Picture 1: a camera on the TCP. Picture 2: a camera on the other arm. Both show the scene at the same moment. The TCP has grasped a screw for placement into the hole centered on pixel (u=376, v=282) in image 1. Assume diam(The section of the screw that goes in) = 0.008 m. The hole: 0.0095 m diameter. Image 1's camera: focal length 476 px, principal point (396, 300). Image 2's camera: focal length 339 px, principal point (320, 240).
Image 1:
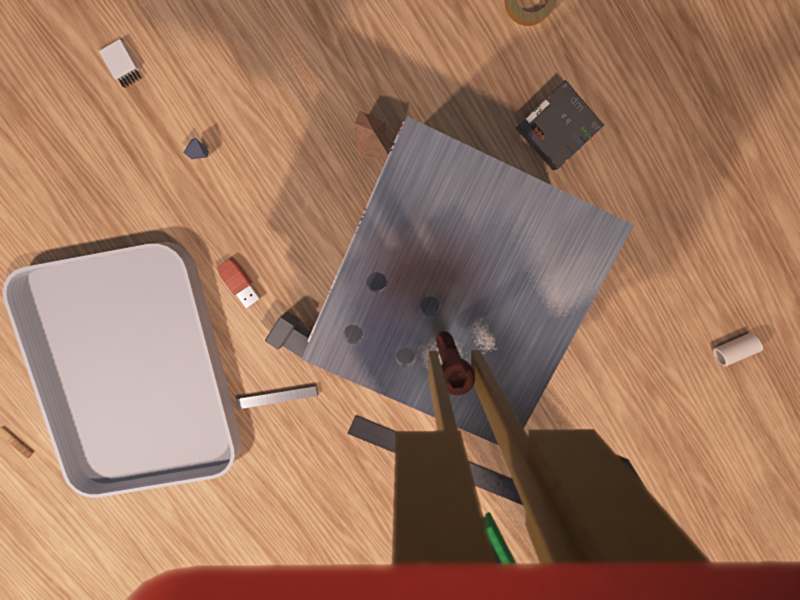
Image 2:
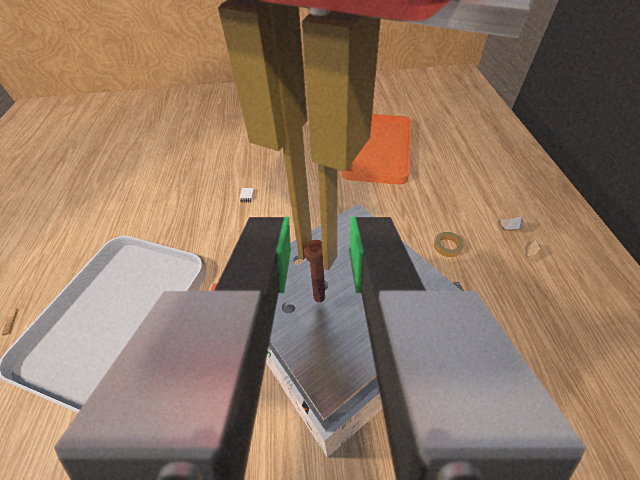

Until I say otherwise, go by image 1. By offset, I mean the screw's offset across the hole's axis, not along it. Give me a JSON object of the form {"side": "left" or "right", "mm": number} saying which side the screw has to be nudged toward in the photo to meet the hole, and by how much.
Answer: {"side": "left", "mm": 31.2}
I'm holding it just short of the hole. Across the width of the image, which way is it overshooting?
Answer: To the right.
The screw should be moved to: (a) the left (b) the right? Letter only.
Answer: a
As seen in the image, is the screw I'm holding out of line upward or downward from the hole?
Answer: downward
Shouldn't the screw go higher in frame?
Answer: Yes
